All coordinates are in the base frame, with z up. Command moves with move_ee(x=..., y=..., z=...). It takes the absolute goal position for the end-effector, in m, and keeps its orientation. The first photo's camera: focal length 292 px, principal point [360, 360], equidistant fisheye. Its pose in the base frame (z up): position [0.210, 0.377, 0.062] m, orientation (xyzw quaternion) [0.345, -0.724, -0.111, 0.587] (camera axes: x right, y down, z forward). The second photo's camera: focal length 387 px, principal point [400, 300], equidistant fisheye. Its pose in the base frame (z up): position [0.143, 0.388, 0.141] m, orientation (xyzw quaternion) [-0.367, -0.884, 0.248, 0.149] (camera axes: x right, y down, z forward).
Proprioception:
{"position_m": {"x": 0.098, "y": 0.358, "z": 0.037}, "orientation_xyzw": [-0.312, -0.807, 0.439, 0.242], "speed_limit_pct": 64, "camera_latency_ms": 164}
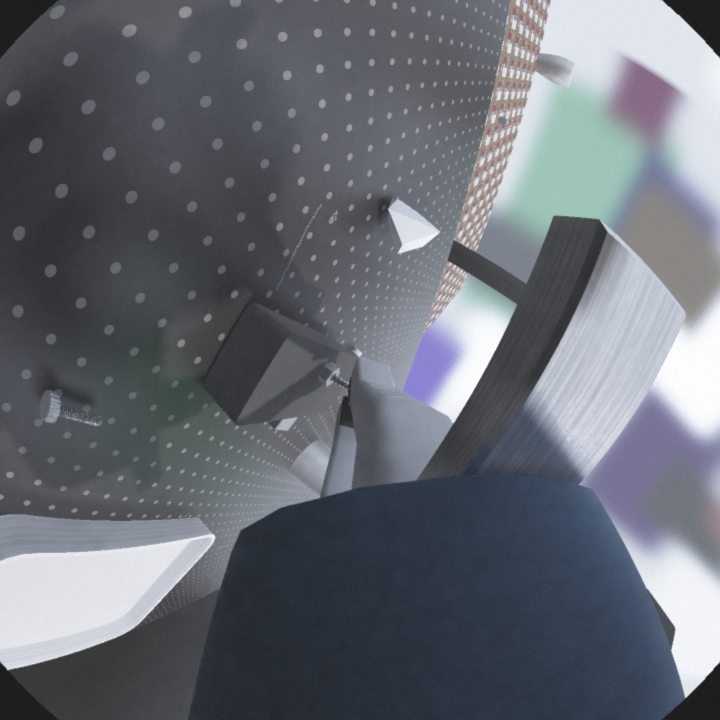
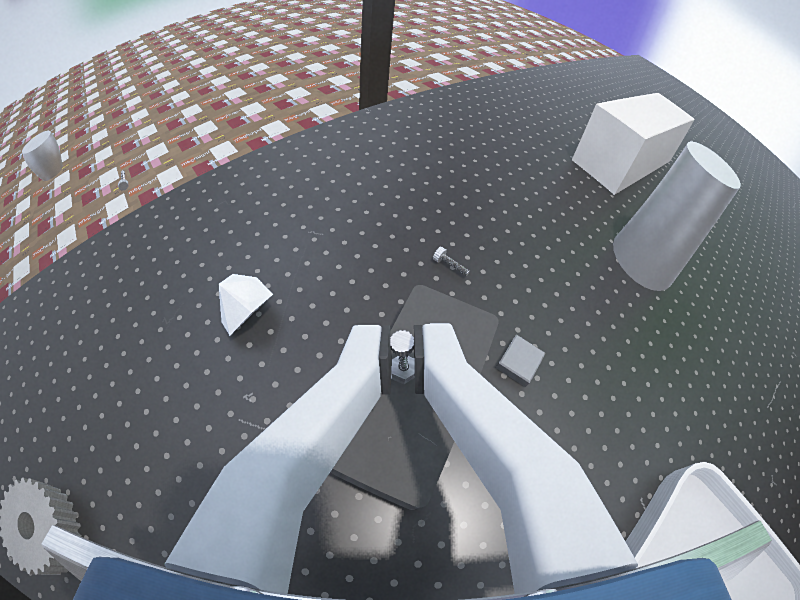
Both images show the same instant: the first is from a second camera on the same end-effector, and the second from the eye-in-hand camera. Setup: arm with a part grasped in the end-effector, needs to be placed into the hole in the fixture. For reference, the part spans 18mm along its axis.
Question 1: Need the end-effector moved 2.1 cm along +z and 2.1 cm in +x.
move_ee(x=0.119, y=0.358, z=0.058)
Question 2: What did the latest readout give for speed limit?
64%
